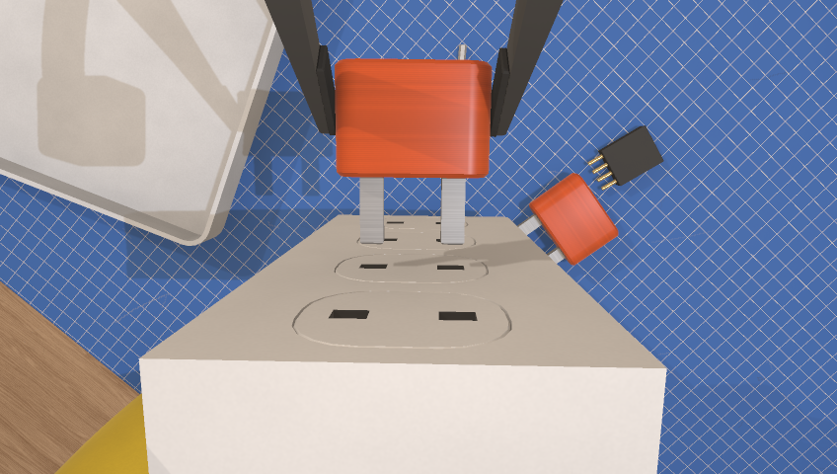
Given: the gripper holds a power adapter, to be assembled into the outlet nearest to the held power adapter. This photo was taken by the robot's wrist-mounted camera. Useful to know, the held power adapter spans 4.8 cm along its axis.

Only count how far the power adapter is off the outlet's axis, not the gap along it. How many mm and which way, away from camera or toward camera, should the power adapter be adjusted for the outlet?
3.2 mm away from the camera.
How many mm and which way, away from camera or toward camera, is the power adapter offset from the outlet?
3.2 mm toward the camera.
